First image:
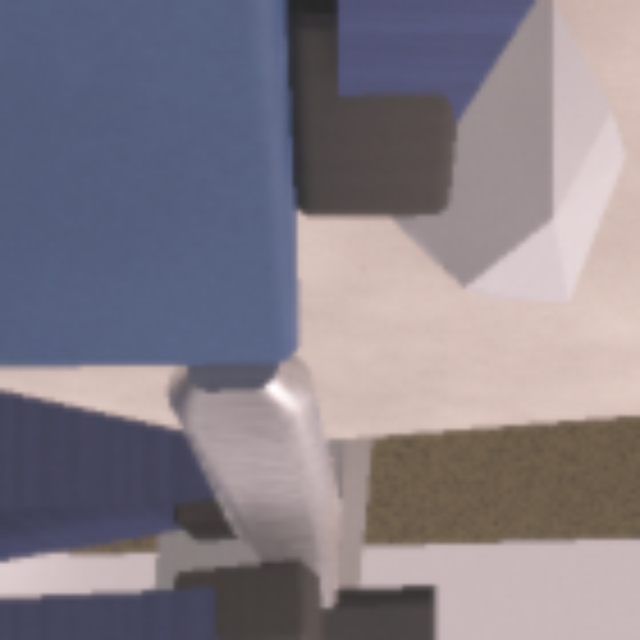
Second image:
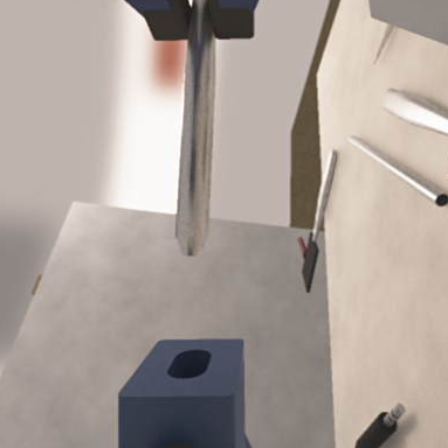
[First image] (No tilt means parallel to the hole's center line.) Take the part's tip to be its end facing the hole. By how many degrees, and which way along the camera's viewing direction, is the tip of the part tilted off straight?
2° toward the camera

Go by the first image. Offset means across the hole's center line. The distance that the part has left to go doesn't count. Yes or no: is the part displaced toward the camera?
Yes

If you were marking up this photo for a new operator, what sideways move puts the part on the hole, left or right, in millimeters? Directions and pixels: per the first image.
Left, 6.4 mm

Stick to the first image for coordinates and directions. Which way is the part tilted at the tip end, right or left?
Left
